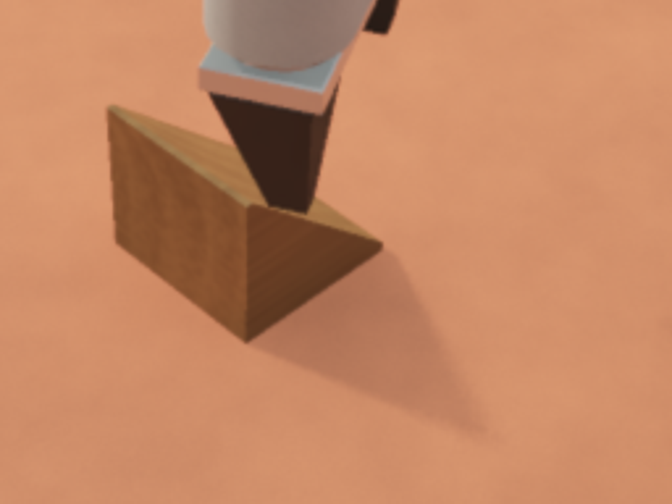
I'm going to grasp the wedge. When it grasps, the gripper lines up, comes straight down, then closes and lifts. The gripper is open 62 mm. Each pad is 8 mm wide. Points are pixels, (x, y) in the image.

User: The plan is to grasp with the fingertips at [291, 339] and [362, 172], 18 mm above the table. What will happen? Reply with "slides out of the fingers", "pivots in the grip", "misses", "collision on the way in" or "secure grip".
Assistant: slides out of the fingers
